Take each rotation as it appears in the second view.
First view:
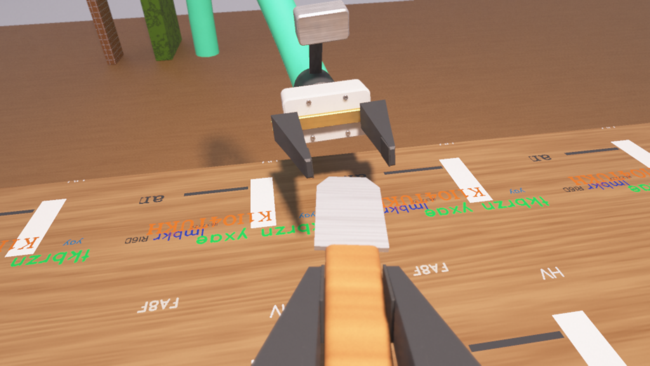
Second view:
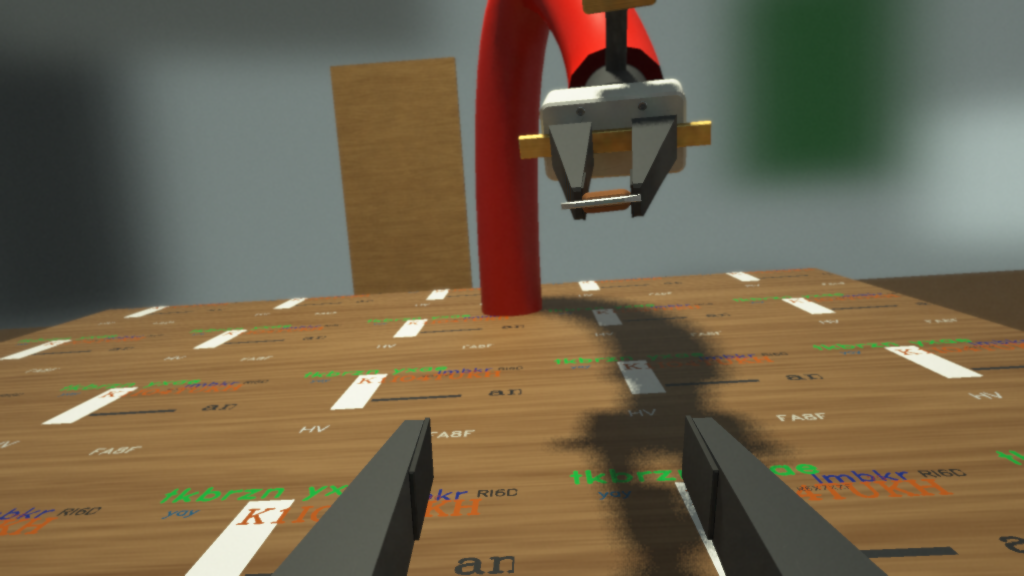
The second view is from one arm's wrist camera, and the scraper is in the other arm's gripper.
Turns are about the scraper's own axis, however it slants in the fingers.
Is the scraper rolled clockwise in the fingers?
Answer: no

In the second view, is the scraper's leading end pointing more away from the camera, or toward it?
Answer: toward
